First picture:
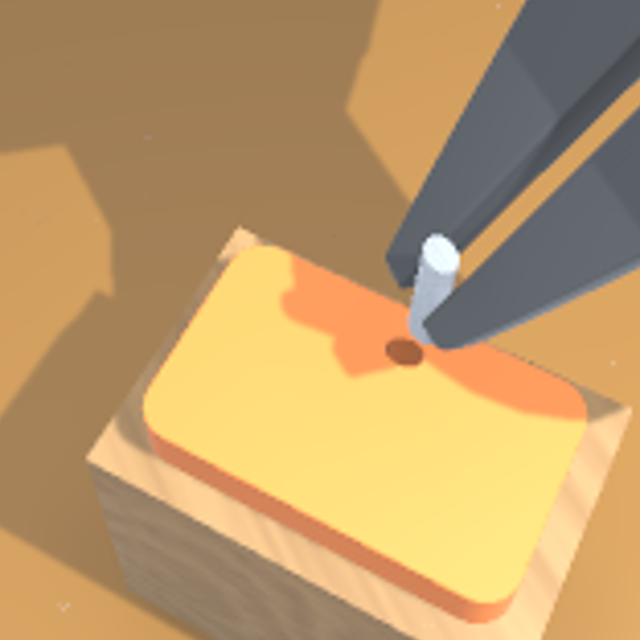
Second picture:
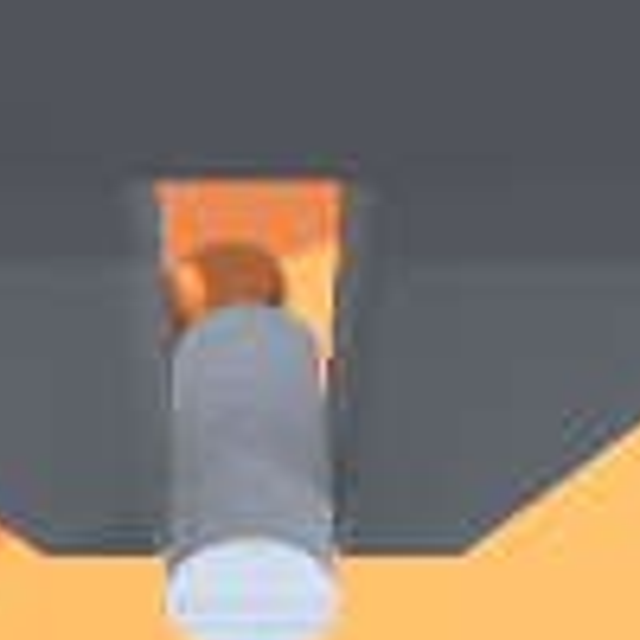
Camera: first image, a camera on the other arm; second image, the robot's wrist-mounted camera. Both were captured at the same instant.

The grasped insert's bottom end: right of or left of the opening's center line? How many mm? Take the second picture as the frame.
right, 2.6 mm
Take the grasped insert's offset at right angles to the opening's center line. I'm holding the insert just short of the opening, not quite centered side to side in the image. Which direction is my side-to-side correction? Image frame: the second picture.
Leftward.
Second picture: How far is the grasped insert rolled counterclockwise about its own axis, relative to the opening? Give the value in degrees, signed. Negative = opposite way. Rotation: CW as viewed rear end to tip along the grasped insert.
-35
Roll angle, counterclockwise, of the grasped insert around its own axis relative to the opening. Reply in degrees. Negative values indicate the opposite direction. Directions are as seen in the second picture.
-35
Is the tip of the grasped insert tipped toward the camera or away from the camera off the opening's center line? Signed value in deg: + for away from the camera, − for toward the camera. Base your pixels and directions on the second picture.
0
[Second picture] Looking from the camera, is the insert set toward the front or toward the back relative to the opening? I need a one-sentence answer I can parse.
It is set toward the front.
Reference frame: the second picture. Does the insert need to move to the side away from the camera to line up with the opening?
Yes
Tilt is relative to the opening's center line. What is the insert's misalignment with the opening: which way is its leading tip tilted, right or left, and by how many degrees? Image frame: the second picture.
Left, 6 degrees
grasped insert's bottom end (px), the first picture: (423, 327)
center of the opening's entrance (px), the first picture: (404, 351)
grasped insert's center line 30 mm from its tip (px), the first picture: (438, 266)
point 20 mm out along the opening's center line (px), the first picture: (410, 307)
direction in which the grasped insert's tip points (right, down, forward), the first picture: [0.00, 0.54, 0.84]
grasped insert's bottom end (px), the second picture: (250, 357)
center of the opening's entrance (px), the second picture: (219, 306)
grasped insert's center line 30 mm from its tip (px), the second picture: (251, 560)
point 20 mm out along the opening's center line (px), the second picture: (183, 409)
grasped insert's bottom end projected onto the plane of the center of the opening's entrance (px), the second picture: (273, 281)
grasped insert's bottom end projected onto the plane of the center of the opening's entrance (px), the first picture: (418, 360)
